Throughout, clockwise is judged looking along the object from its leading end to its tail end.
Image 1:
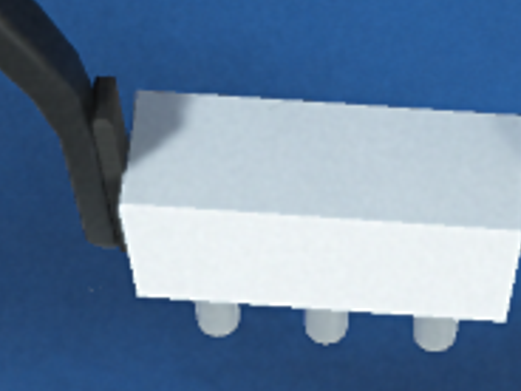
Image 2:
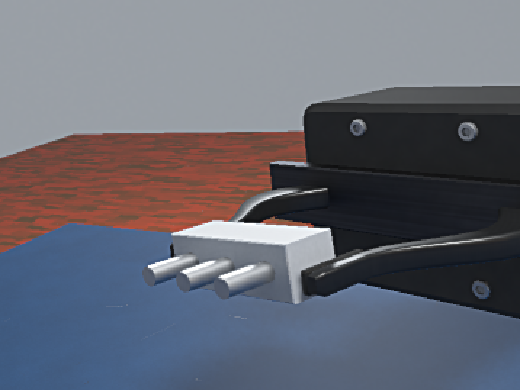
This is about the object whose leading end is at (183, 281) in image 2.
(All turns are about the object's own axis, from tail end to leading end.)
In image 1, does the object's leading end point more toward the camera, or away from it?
away
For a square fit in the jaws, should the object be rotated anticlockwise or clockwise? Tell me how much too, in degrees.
clockwise, 5°
